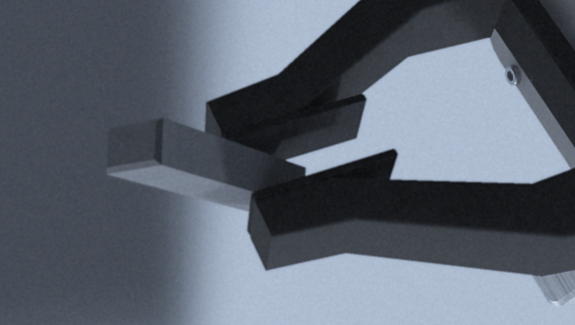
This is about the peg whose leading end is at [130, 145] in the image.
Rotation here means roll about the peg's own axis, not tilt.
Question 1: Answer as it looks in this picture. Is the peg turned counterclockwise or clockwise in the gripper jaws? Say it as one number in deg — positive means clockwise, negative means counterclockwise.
30
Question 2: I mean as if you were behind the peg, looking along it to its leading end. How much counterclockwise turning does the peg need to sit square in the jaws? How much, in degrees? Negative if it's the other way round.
-30
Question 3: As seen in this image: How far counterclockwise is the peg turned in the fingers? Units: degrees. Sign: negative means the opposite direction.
-30
